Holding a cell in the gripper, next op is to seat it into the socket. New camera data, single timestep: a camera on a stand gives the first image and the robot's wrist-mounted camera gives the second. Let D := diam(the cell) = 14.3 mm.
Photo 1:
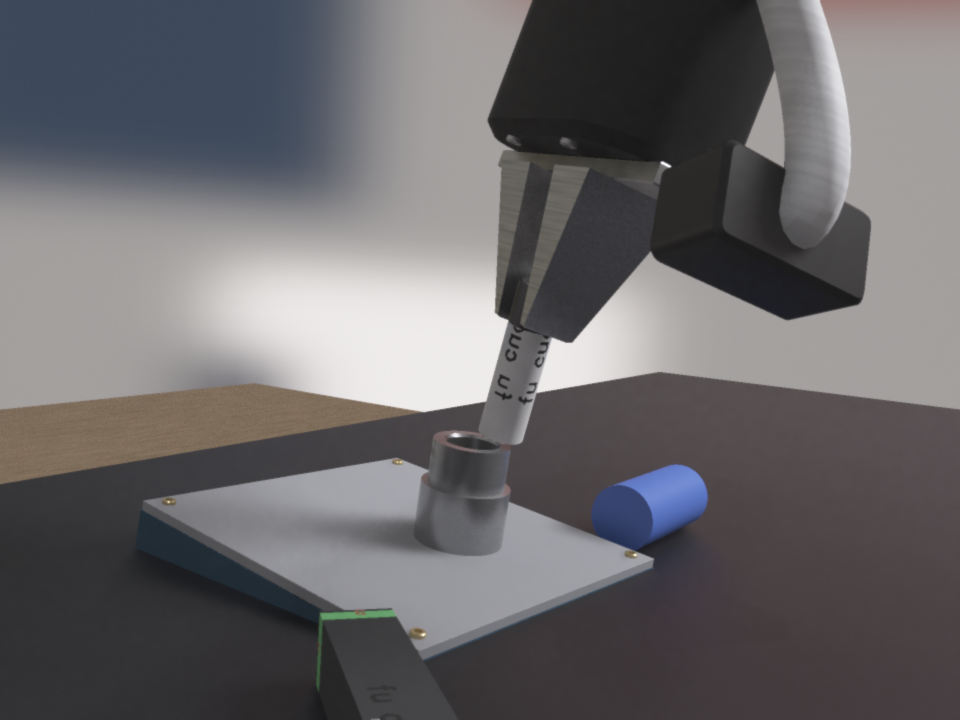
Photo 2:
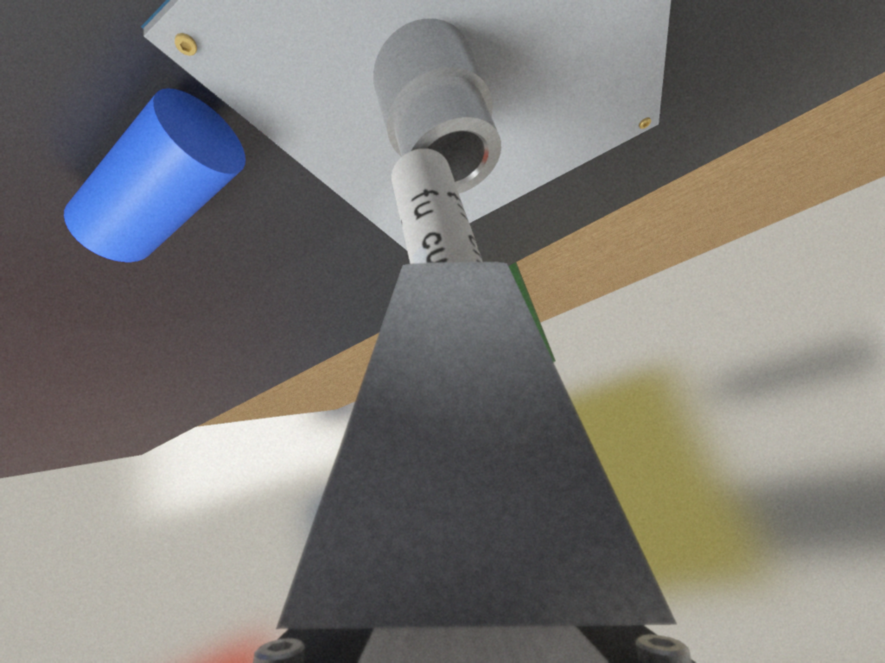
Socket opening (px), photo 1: [472, 441]
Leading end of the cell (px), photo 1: [500, 435]
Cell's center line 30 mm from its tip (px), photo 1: [525, 346]
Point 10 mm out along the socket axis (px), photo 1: [477, 410]
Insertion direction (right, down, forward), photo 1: [-0.15, 0.97, 0.17]
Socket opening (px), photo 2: [454, 161]
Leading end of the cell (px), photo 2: [420, 175]
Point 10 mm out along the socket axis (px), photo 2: [465, 192]
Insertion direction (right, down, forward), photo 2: [-0.25, -0.90, 0.35]
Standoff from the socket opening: 2 mm
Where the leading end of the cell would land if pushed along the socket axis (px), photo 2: [418, 167]
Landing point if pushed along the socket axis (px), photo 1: [499, 442]
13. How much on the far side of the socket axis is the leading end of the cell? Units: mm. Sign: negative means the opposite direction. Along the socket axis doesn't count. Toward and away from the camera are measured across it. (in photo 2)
-2
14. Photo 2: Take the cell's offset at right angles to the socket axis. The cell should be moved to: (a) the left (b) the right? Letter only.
b
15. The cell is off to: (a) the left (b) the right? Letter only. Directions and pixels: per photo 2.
a
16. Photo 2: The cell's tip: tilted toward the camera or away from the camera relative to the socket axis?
Away
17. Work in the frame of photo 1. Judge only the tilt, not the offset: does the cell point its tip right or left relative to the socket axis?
Left
